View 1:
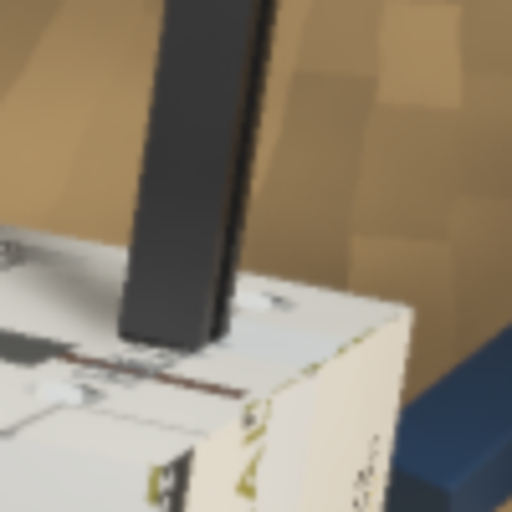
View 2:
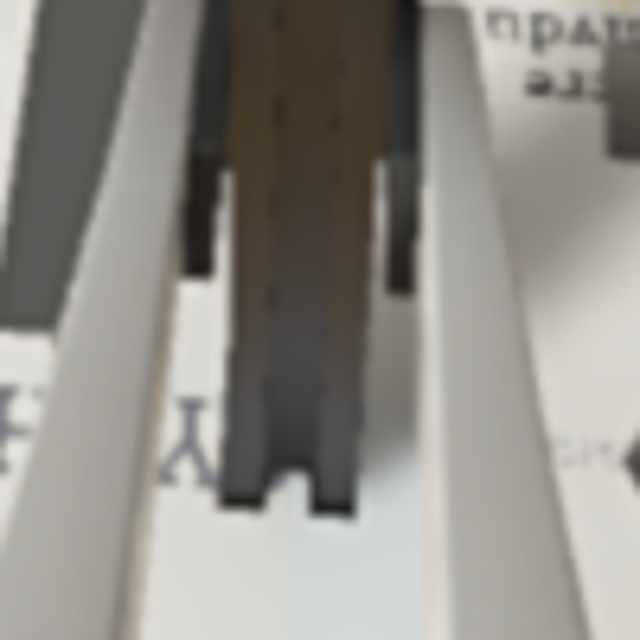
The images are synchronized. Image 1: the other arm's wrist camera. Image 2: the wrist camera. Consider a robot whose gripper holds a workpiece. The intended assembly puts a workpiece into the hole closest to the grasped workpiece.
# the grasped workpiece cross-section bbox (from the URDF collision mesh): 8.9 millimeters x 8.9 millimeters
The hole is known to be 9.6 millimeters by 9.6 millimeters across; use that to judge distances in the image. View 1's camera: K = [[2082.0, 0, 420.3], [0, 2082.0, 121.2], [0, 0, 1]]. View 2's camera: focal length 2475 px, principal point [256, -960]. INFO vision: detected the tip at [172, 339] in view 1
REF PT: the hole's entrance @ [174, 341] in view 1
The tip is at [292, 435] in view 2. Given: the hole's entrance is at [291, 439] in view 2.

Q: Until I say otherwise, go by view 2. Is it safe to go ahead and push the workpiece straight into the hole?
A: Yes. It's lined up and straight, so push it straight in.
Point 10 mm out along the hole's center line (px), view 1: [188, 245]
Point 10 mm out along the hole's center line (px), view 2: [294, 367]
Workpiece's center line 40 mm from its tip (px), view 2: [307, 110]
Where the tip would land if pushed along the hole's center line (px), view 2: [292, 436]
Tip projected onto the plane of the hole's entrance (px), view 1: [172, 340]
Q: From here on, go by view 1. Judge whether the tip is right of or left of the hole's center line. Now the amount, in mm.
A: Left, 0.2 mm
